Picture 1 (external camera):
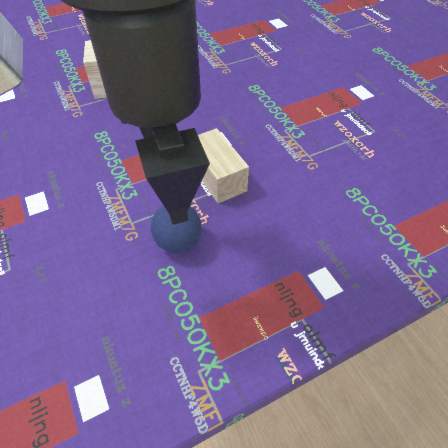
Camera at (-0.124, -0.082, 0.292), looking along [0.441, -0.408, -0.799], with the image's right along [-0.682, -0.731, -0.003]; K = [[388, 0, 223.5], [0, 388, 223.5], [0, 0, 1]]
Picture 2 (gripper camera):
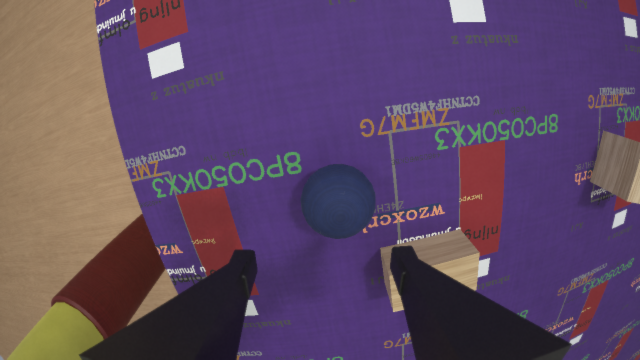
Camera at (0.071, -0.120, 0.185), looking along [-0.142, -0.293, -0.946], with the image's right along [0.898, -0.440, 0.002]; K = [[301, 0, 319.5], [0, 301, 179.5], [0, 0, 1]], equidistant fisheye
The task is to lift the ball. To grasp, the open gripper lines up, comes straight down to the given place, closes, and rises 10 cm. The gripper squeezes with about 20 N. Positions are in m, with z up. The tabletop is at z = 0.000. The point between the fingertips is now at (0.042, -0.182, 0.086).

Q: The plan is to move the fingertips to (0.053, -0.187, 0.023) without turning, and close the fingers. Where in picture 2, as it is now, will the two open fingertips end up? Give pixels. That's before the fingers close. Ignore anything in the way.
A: (296, 201) and (387, 198)

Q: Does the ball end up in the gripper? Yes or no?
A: Yes

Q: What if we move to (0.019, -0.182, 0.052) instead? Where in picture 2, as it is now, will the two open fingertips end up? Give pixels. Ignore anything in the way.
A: (231, 239) and (334, 239)

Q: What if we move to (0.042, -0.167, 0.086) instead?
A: (237, 232) and (377, 230)

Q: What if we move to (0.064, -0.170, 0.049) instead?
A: (296, 184) and (407, 181)

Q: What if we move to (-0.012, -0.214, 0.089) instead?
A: (202, 342) and (307, 348)
